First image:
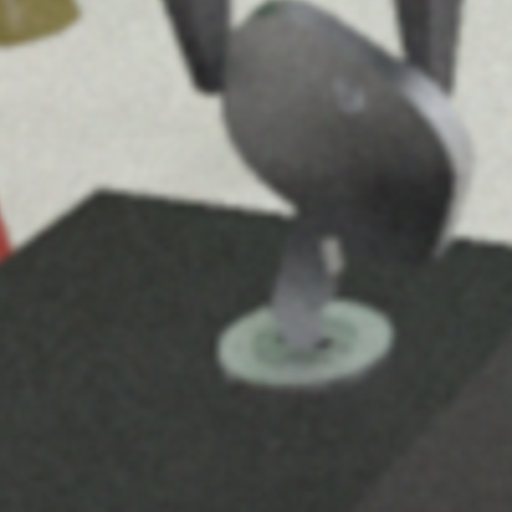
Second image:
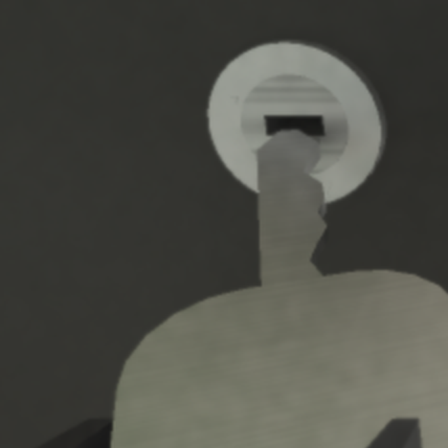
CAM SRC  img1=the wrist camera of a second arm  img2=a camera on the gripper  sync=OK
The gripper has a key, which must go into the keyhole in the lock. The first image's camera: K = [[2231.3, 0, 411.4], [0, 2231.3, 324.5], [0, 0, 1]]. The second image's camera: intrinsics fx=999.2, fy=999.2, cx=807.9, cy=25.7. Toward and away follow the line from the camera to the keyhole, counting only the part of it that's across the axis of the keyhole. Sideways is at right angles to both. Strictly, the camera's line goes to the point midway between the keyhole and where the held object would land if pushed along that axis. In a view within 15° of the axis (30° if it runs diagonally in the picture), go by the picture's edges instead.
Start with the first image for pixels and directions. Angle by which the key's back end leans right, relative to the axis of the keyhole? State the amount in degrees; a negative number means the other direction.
11

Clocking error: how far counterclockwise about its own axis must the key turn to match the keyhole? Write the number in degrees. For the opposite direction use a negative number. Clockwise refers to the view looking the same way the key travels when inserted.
8

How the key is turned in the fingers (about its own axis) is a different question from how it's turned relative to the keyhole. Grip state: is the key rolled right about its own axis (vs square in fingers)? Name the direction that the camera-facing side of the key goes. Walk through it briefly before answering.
Across its tip, its midline runs from (288, 333) to (302, 343)
Square in the fingers, that would run from (288, 335) to (303, 341)
So it's rolled about 13° left
=> No

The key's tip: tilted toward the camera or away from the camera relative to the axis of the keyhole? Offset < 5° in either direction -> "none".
Away

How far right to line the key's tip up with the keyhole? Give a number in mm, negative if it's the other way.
1.0

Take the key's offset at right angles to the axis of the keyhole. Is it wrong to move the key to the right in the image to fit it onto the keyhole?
No

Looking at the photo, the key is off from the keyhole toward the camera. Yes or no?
Yes

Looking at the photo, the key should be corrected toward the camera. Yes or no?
No
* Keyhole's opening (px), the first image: (304, 341)
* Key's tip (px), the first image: (295, 338)
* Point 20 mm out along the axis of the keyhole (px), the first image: (285, 181)
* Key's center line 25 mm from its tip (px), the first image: (325, 213)
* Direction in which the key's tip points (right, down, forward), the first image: [-0.17, 0.53, 0.83]
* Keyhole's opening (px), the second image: (294, 125)
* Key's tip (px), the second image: (288, 138)
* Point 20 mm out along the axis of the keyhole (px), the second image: (190, 195)
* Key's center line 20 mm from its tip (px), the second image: (297, 259)
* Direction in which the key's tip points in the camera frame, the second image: [-0.43, -0.52, 0.74]
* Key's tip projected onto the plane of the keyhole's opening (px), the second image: (292, 135)
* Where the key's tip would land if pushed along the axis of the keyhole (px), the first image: (296, 345)

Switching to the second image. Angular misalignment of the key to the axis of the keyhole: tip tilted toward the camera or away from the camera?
Away

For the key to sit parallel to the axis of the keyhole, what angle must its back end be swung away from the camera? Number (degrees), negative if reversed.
12
